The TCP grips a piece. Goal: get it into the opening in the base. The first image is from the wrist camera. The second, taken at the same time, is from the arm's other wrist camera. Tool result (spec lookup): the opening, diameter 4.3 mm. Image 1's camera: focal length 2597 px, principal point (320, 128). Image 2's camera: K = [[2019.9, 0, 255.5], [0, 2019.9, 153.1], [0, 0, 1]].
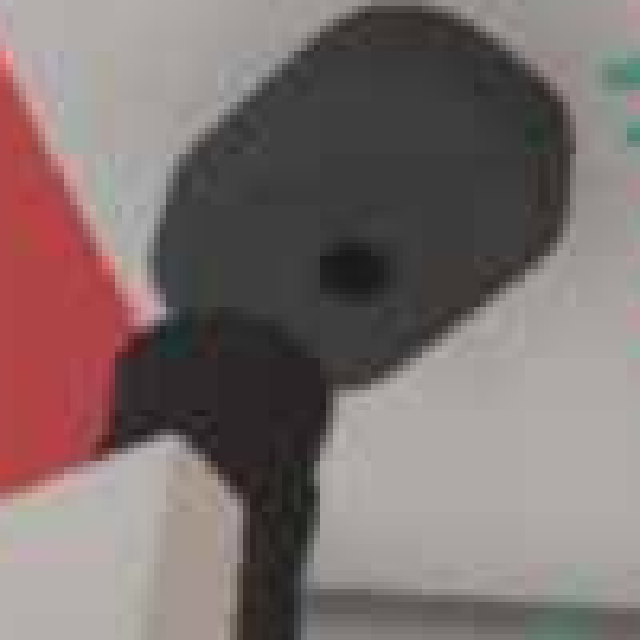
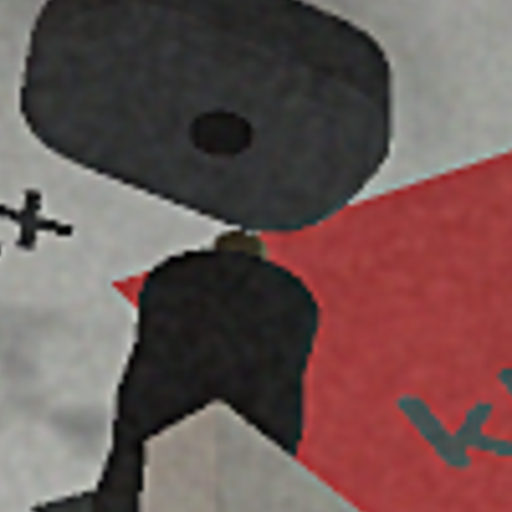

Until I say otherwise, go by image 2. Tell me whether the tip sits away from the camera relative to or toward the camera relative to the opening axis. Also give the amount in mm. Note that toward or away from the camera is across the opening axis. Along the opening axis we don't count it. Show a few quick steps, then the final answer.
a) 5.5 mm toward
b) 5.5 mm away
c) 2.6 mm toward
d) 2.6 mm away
Image 2: tip at (240, 249), opening at (220, 133)
Image 1: tip at (234, 335), opening at (355, 273)
Let g be the gap along the axis, d the offset away from image 2's camera, and s the offset to the right in image 2
s ≈ 1.9 mm
In image 2 it looks 7.4 mm out along the axis: 0.73 g + 0.68 d - 0.01 s = 7.4
In image 1 it looks -5.6 mm across the axis (right is positive): -0.99 d - 0.1 s = -5.6
Solving: g = 5.1 mm, d = 5.5 mm
Final answer: b
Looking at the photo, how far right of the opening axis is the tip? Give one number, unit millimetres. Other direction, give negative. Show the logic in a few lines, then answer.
Tip at (240, 249), opening at (220, 133)
Gap along the axis ≈ 5.1 mm
Pushed straight in, it lands at (244, 191)
Its miss has a component of 27.9 px right
Scale that way ≈ 15.04 px/mm
Offset = 27.9 / 15.04 = 1.9 mm
Final answer: +1.9
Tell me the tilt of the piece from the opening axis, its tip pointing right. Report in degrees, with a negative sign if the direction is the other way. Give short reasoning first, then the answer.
Tip at (240, 249)
10 mm back along its center line: (217, 368)
If it were straight, that would be at (232, 371)
The difference has a component of 14.4 px left
At about 16.02 px/mm, that's 14.4 / 16.02 = 0.9 mm
Its rear end leans asin(0.9 / 10) = 5° that way, so its tip points right
Final answer: +5
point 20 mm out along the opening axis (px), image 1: (302, 553)
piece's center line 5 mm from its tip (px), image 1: (222, 396)
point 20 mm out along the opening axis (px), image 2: (200, 381)
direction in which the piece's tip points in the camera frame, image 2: [0.14, -0.71, 0.69]
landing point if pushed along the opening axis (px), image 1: (250, 270)
